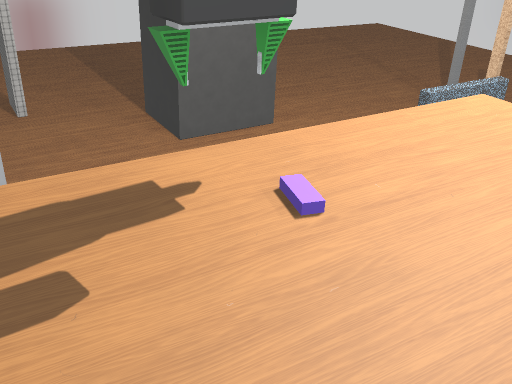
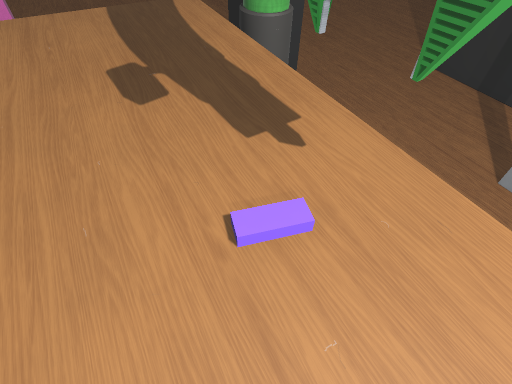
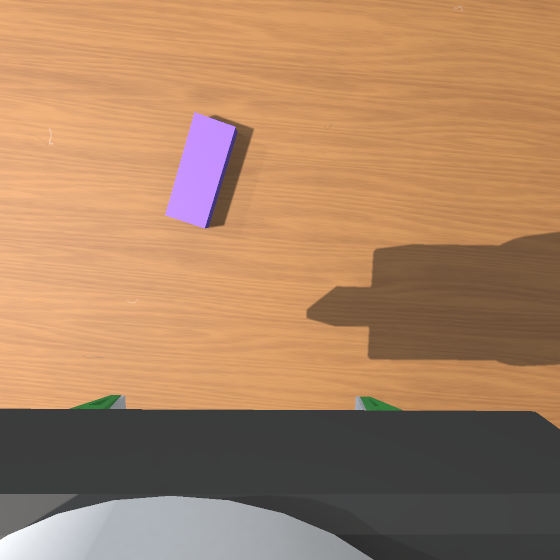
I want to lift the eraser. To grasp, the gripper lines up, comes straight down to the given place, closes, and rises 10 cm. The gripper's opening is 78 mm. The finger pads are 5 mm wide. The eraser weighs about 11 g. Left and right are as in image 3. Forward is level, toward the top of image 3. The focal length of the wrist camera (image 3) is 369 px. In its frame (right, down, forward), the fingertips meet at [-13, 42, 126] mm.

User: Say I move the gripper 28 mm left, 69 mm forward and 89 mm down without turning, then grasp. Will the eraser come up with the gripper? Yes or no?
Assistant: Yes

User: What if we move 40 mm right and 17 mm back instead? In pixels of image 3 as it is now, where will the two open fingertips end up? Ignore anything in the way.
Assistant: [245, 447] and [467, 447]

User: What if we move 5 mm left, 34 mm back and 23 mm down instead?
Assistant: [139, 452] and [327, 452]
